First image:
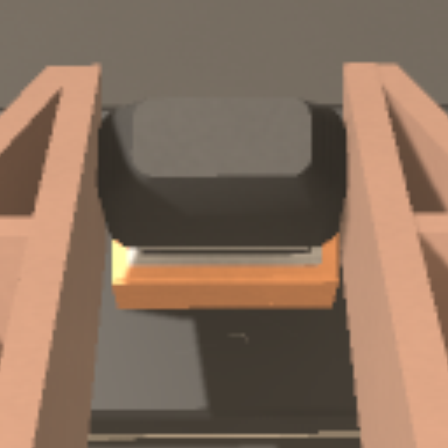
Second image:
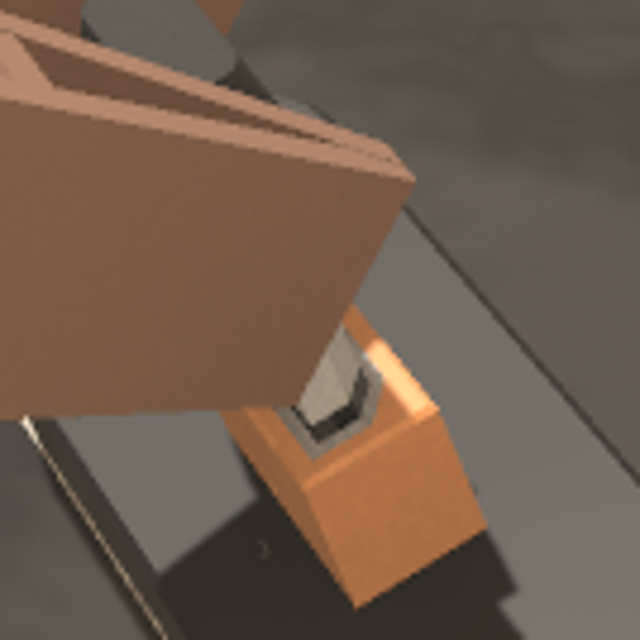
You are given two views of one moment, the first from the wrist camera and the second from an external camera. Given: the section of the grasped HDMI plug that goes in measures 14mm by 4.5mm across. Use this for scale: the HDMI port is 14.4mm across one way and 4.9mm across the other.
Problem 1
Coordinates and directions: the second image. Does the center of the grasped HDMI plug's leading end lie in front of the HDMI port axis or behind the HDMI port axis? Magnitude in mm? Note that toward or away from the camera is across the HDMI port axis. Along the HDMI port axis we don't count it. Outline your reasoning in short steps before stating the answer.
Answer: The second image: tip at (293, 344), HDMI port at (301, 356)
The first image: tip at (223, 224), HDMI port at (224, 226)
Let g be the gap along the axis, d the offset away from the second image's camera, and s the offset to the right in the second image
s ≈ -0.1 mm
In the second image it looks 0.9 mm out along the axis: 0.72 g + 0.69 d = 0.9
In the first image it looks -0.1 mm across the axis (right is positive): -0.99 d + 0.17 s = -0.1
Solving: g = 1.2 mm, d = 0.1 mm
=> 0.1 mm behind
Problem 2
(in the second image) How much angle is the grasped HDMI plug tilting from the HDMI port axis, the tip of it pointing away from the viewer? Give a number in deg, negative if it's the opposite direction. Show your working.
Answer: If it were straight, the grasped HDMI plug would be seen about 47° from end-on
It's seen about 47° from end-on
Its rear end leans 47 - 47 = 0°
=> 0
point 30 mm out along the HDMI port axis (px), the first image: (224, 126)
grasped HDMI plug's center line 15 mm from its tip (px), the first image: (222, 178)
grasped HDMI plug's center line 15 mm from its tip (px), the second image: (219, 174)
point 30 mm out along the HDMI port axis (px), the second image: (148, 6)
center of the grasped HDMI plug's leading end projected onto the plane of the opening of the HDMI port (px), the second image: (299, 356)
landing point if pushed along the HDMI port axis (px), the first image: (223, 227)
